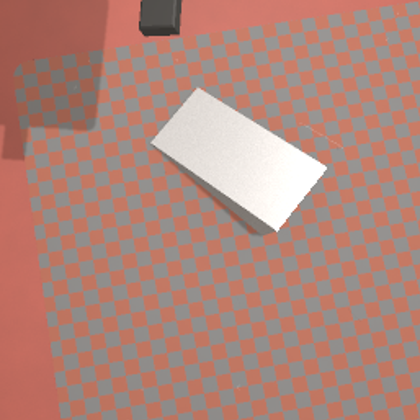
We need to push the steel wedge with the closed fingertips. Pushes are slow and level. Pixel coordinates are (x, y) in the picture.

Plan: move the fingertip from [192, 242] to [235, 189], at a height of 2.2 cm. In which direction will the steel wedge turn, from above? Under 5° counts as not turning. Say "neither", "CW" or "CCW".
neither

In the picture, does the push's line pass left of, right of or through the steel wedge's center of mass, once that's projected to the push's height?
Through it

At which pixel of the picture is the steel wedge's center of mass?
[249, 170]
